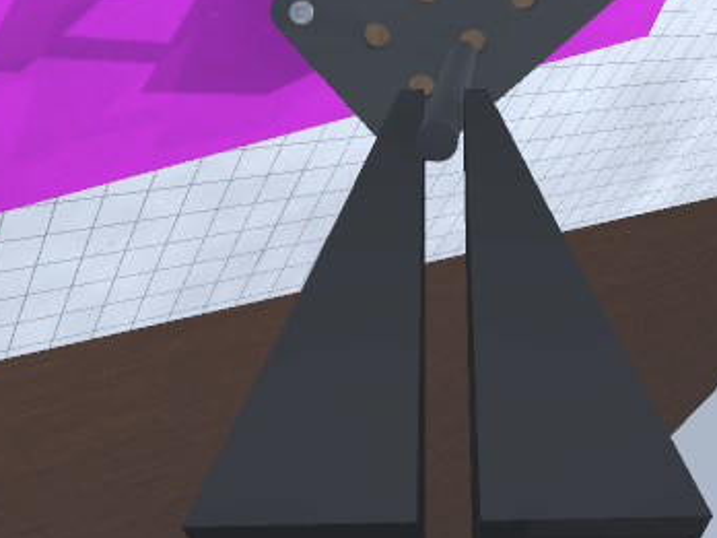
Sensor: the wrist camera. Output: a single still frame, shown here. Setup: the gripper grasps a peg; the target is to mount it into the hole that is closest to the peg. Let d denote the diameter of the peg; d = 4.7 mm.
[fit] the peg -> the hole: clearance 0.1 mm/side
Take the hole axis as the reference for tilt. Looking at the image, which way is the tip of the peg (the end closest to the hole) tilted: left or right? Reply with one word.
right
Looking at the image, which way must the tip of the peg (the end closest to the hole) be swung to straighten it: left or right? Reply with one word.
left
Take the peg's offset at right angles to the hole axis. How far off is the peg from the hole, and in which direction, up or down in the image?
1.4 mm down
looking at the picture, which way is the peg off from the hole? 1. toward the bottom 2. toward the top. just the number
1
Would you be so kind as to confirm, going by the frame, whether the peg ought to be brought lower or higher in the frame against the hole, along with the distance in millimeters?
Higher, 1.4 mm
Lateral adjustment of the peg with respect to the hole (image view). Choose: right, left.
Right
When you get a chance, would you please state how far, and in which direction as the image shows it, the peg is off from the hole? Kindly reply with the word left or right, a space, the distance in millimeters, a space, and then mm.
left 1.9 mm
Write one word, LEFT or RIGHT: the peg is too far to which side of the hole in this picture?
LEFT
